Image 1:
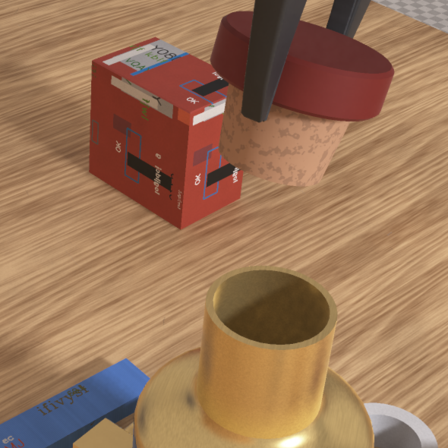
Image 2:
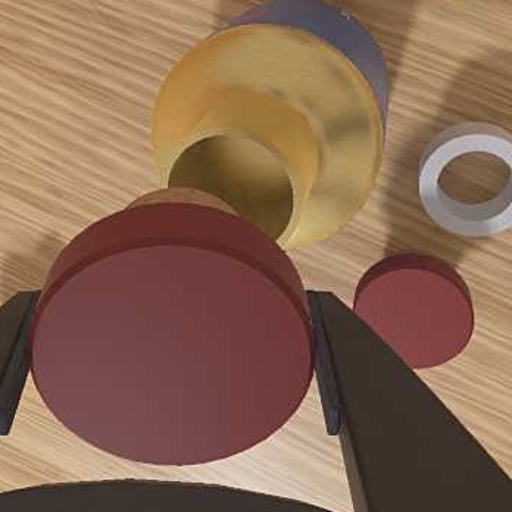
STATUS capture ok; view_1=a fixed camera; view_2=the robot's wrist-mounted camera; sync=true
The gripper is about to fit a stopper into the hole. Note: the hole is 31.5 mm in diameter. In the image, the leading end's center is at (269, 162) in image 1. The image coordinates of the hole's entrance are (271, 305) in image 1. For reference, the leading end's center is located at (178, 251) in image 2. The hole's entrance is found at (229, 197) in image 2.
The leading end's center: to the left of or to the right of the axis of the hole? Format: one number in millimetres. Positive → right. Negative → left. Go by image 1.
-6
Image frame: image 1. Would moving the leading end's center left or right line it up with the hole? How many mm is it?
6 mm right
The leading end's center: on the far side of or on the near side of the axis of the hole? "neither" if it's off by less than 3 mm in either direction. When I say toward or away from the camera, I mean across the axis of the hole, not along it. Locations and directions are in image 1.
neither
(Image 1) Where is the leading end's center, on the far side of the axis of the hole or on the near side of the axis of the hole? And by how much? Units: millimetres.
2 mm to the far side
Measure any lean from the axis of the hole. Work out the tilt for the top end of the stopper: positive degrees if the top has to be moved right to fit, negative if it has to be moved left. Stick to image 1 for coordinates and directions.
-10°
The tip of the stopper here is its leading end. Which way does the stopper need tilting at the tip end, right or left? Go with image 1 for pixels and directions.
Right
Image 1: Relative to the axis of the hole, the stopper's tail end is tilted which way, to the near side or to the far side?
far side
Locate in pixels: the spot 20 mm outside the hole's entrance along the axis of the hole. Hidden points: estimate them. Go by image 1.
(280, 245)
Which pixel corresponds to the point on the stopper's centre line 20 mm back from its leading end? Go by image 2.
(174, 315)
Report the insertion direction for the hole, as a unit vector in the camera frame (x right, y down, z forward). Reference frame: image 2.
[0.25, -0.34, 0.91]
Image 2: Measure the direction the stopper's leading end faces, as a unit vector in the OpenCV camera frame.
[0.00, -0.43, 0.90]
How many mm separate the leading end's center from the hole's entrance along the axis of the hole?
43 mm
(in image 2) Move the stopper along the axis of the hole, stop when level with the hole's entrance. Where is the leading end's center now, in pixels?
(230, 174)
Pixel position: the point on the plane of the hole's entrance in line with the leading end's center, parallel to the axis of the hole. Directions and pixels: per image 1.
(251, 297)
